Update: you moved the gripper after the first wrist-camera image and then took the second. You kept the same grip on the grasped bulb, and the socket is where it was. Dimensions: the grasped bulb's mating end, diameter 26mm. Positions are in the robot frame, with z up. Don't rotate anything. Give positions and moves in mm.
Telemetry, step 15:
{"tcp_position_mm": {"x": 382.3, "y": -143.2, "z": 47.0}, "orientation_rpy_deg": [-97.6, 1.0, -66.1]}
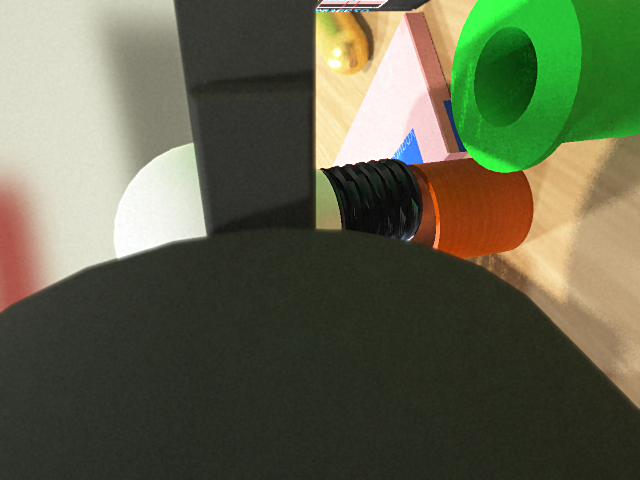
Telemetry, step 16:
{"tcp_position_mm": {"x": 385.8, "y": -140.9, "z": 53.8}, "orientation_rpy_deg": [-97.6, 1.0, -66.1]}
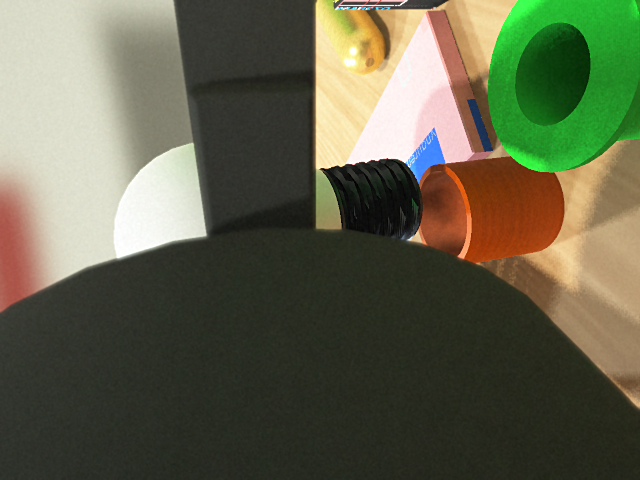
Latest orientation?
[-97.6, 1.0, -66.1]

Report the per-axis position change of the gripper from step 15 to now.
{"x": 3.5, "y": 2.3, "z": 6.8}
